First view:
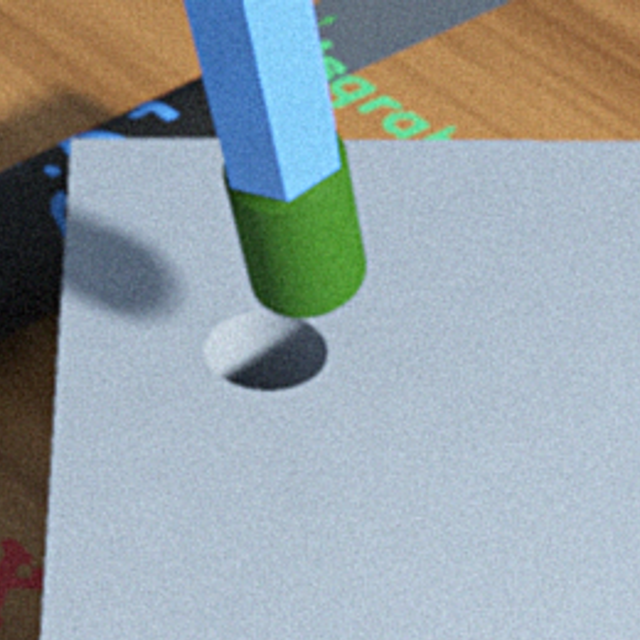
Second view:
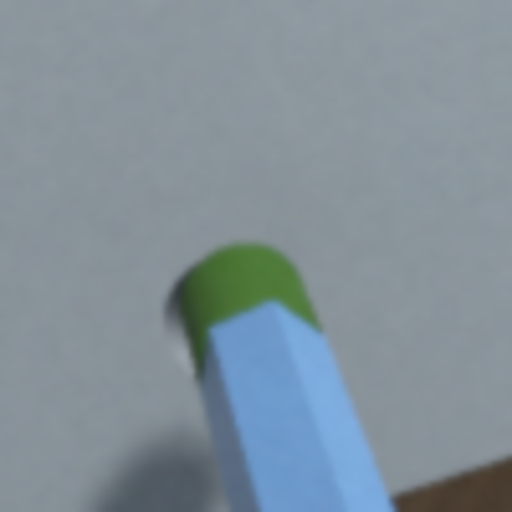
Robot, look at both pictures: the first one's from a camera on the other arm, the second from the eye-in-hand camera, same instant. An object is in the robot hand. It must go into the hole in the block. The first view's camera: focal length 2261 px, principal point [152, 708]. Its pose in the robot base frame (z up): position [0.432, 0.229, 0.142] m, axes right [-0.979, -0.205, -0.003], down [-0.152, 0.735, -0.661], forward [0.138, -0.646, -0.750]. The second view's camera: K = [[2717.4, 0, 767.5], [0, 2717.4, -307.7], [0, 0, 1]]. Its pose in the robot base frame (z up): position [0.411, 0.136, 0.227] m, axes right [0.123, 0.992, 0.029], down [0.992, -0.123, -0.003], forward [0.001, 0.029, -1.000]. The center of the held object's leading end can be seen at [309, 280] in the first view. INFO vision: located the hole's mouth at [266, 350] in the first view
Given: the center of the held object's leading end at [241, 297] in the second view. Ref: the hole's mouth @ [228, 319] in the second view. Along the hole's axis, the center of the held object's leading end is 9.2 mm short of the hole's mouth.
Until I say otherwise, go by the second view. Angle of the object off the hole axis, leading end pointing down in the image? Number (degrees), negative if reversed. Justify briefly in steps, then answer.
Leading end at [241, 297]
30 mm back along its center line: [295, 468]
If it were straight, that would be at [153, 413]
The difference has a component of 61.6 px down in the image
At about 17.57 px/mm, that's 61.6 / 17.57 = 3.5 mm
Its rear end leans asin(3.5 / 30) = 7° that way, so its leading end points up in the image
So: -7
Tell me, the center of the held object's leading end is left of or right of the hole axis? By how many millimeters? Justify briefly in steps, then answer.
Leading end at [241, 297], hole at [228, 319]
Gap along the axis ≈ 9.2 mm
Pushed straight in, it lands at [262, 268]
Its miss has a component of 33.9 px right
Scale that way ≈ 14.14 px/mm
Offset = 33.9 / 14.14 = 2.4 mm
So: Right, 2.4 mm
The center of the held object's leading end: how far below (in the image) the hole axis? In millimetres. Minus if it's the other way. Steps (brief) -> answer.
Leading end at [241, 297], hole at [228, 319]
Gap along the axis ≈ 9.2 mm
Pushed straight in, it lands at [262, 268]
Its miss has a component of 50.6 px up in the image
Scale that way ≈ 14.08 px/mm
Offset = 50.6 / 14.08 = 3.6 mm
So: -3.6
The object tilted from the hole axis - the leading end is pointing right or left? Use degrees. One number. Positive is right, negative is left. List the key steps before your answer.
Leading end at [241, 297]
30 mm back along its center line: [295, 468]
If it were straight, that would be at [153, 413]
The difference has a component of 138.3 px right
At about 17.66 px/mm, that's 138.3 / 17.66 = 7.8 mm
Its rear end leans asin(7.8 / 30) = 15° that way, so its leading end points left
So: -15
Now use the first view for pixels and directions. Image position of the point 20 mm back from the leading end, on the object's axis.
[265, 78]
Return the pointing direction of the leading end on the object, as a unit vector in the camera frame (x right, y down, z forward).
[0.20, 0.48, 0.86]
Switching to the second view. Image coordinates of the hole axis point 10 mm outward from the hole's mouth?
[203, 353]
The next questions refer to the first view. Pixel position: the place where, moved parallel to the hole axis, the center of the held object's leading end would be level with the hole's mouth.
[303, 380]
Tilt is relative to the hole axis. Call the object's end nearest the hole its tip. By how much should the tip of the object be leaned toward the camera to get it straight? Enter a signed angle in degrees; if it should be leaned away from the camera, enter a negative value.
13°
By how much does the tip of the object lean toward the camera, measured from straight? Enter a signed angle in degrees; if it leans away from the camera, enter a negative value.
-13°
